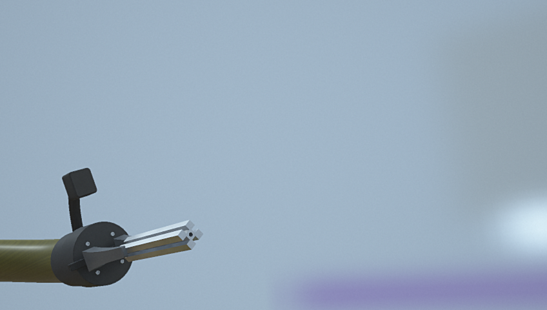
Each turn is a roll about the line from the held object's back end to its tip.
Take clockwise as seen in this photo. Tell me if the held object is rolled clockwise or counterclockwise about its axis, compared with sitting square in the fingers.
Counterclockwise

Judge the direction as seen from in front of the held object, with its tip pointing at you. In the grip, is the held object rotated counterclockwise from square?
Yes
